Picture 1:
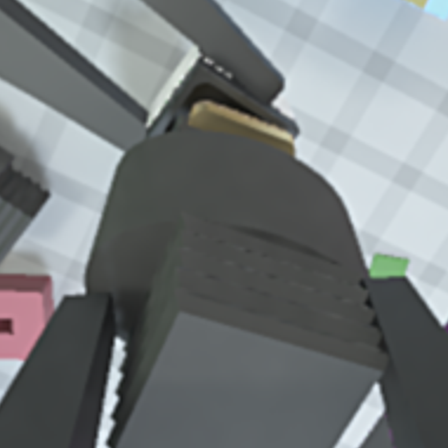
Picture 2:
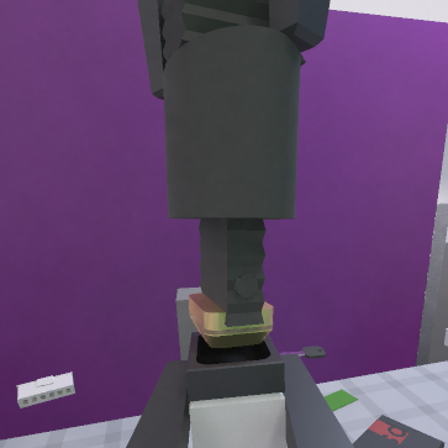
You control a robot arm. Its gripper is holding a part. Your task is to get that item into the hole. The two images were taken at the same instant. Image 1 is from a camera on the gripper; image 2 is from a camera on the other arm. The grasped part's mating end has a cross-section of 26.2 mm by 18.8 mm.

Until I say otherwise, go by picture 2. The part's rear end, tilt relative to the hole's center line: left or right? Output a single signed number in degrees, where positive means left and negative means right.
-3.4
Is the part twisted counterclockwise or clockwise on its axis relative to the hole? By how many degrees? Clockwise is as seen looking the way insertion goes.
13.2 degrees counterclockwise
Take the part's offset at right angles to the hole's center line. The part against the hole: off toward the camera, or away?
away
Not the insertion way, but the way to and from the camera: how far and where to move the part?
2.3 mm closer to the camera
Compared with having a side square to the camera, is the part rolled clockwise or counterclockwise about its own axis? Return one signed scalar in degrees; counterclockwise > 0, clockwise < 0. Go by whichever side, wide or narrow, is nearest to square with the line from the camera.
+16.3
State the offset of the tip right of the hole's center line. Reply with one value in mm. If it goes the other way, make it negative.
-0.7
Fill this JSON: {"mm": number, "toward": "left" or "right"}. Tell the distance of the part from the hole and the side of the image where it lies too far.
{"mm": 0.7, "toward": "left"}
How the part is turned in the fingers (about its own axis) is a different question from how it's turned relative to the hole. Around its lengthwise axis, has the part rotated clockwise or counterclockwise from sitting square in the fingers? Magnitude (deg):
24.6 degrees clockwise
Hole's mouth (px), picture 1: (223, 136)
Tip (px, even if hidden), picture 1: (233, 142)
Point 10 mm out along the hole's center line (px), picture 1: (225, 151)
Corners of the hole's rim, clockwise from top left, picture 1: (201, 76), (288, 135), (244, 191), (157, 138)
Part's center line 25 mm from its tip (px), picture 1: (235, 189)
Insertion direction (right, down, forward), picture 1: [-0.12, -0.39, 0.91]
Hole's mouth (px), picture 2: (231, 344)
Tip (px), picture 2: (228, 334)
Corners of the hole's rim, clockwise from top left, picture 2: (198, 333), (258, 328), (273, 358), (195, 365)
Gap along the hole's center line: 2.2 mm
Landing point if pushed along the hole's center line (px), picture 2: (228, 342)
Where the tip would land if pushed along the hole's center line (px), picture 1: (233, 139)
